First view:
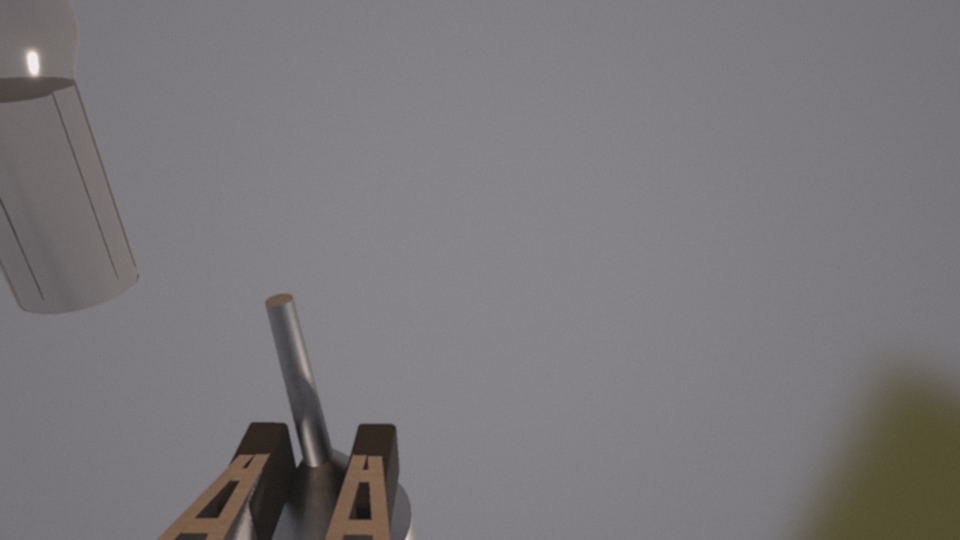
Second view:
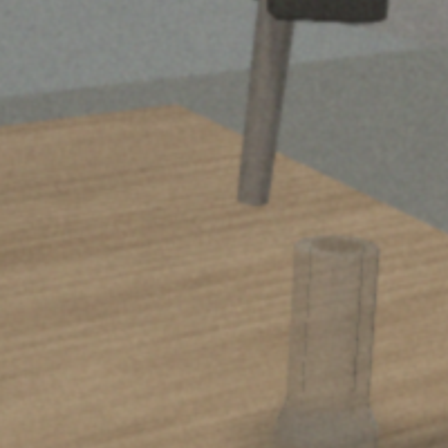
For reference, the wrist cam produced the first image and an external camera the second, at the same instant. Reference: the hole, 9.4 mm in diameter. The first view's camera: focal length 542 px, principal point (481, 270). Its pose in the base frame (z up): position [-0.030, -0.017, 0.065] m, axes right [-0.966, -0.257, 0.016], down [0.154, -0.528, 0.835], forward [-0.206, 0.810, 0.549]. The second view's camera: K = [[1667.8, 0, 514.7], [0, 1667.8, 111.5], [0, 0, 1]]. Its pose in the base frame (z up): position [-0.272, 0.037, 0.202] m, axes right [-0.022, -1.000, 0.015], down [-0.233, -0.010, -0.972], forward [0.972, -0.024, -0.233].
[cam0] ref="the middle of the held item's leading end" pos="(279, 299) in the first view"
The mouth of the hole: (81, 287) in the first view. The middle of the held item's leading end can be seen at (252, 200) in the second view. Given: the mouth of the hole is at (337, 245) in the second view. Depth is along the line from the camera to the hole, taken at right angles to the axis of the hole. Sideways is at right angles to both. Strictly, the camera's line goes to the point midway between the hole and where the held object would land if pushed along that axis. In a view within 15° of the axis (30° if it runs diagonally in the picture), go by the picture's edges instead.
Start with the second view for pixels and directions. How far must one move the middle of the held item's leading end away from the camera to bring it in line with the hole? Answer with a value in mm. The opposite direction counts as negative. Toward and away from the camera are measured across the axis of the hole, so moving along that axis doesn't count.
23.6

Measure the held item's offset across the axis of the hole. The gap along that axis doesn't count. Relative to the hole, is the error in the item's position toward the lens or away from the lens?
Toward the lens

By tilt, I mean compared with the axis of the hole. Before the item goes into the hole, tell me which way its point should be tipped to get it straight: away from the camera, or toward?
Toward

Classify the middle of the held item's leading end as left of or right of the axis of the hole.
Left

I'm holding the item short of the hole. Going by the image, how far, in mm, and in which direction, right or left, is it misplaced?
14.6 mm, left

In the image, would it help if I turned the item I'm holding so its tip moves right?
Yes

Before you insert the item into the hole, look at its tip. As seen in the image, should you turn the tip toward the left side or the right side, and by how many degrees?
The right side, 4 degrees
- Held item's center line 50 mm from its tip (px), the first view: (327, 492)
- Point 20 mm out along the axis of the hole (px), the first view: (122, 392)
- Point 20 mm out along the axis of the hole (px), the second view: (344, 135)
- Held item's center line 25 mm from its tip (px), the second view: (271, 50)
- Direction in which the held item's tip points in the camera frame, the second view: [-0.16, 0.96, 0.23]
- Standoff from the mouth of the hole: 13.2 mm
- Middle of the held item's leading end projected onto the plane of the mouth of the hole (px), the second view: (248, 279)
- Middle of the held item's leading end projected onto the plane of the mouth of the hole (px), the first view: (267, 236)

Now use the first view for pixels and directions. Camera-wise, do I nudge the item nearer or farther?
nearer
